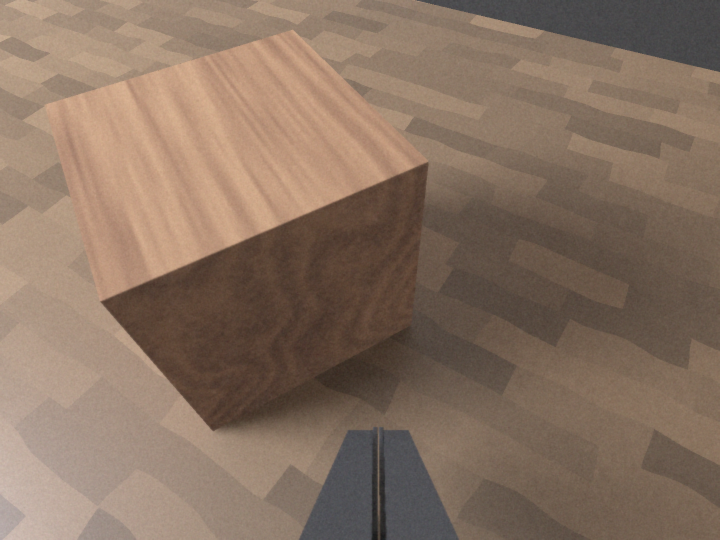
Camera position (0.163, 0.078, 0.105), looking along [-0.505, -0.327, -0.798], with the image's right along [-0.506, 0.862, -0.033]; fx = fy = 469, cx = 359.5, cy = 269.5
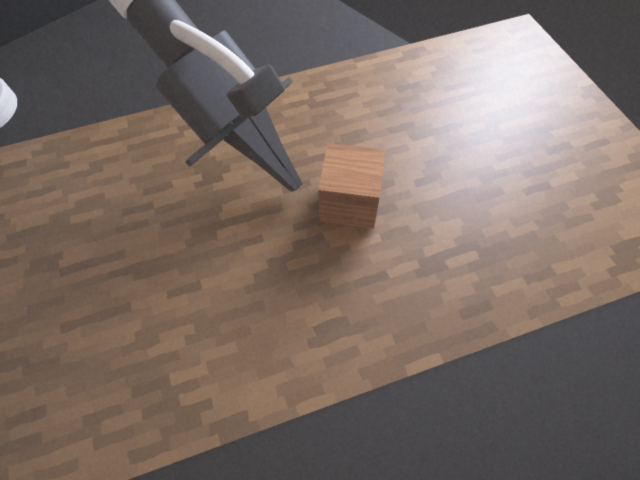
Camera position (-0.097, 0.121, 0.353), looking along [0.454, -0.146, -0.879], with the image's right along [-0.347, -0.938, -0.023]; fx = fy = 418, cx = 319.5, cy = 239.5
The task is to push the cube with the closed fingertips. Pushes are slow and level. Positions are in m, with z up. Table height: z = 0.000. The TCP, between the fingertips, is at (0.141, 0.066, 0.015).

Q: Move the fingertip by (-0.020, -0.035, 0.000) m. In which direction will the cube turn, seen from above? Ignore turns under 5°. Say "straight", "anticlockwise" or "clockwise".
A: straight

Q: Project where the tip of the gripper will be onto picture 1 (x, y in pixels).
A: (287, 299)

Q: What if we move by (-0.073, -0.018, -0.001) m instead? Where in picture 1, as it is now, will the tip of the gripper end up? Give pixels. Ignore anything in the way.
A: (448, 188)

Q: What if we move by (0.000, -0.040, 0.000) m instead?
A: (215, 358)
